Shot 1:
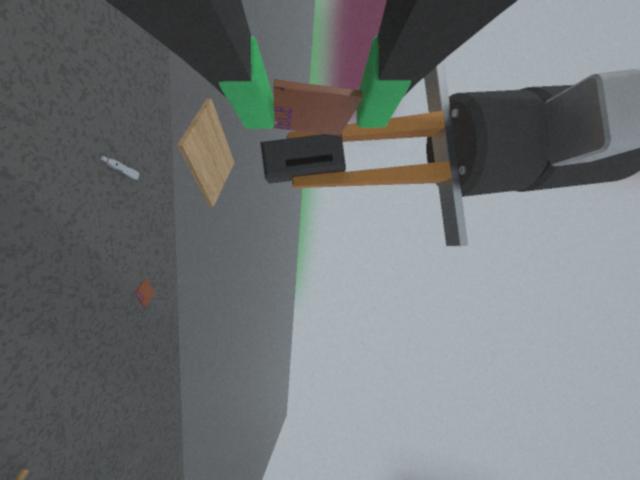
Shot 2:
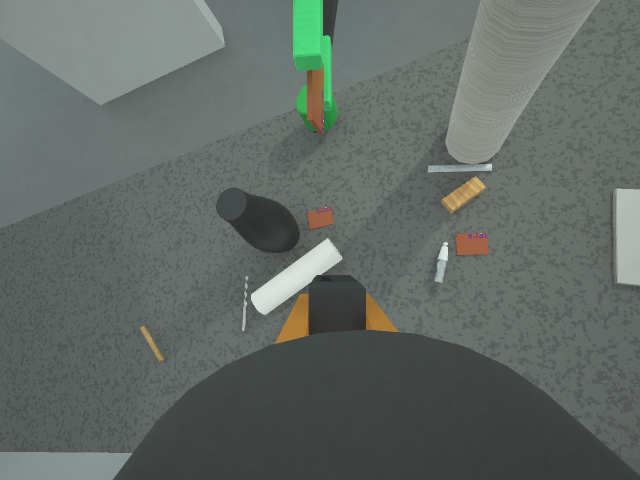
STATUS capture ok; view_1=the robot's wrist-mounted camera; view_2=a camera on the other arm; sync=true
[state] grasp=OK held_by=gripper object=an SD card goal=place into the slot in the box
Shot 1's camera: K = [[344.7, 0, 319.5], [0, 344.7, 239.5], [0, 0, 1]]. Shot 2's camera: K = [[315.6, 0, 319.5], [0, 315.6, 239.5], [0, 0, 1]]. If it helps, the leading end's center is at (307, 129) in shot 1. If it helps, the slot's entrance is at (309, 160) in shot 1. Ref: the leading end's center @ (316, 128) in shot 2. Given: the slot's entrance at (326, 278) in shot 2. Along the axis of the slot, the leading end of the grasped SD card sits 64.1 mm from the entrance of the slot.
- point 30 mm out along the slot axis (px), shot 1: (307, 144)
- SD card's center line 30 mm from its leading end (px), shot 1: (318, 91)
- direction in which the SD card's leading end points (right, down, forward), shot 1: [-0.13, 0.02, 0.99]
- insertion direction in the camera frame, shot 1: [-0.01, 0.01, 1.00]
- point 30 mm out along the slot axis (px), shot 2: (326, 207)
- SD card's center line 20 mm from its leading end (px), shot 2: (316, 79)
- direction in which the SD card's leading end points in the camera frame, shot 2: [0.01, 1.00, 0.08]
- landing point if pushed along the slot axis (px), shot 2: (316, 278)
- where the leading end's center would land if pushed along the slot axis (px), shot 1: (310, 167)

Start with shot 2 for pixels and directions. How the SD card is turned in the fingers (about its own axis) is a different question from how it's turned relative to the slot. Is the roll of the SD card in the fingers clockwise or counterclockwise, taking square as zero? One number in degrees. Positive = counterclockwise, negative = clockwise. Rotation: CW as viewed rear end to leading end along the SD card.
-4

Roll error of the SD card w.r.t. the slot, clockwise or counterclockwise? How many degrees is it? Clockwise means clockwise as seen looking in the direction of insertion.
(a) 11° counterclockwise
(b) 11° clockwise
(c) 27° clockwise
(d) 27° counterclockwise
b

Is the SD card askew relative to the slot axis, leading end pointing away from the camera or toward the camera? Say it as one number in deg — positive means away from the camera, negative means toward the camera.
+7

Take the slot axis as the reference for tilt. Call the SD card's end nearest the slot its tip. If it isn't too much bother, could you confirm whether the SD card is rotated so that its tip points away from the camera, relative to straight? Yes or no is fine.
Yes

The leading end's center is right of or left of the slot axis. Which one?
left

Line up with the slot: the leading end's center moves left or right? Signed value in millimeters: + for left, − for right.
-4.1
